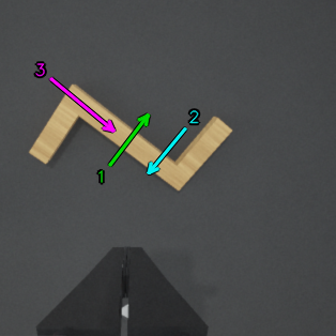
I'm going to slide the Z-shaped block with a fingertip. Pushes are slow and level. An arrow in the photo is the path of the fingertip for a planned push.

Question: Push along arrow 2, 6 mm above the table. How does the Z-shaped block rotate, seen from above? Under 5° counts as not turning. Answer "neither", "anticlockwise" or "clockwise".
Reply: clockwise
